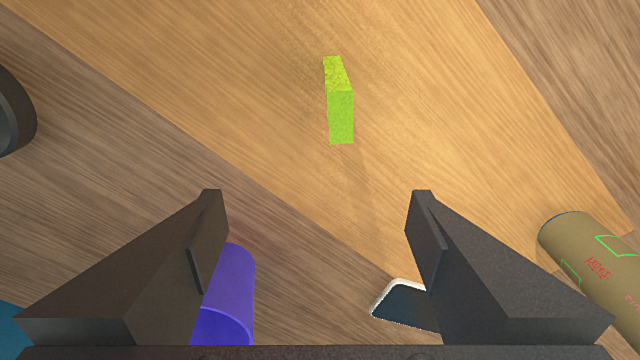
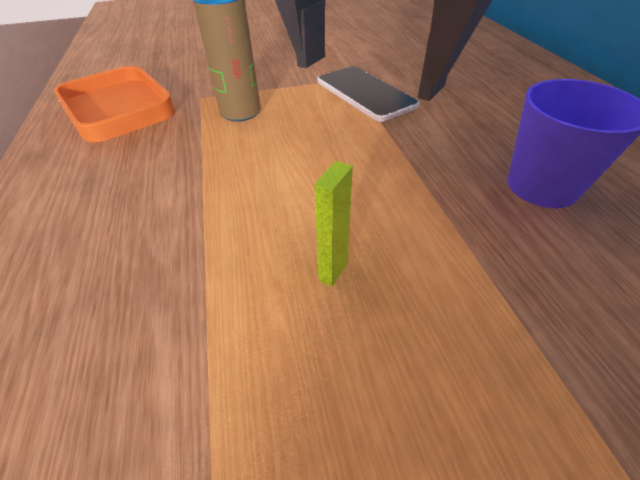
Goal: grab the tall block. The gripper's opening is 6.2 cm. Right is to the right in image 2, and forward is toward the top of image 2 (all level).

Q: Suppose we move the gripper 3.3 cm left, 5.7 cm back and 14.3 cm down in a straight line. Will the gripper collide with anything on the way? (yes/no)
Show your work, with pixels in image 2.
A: Path of the gripper's tip: [367, 75] to [311, 324]
Height above the table: 15.4 cm to 1.2 cm
Nothing is in the way.
Answer: no
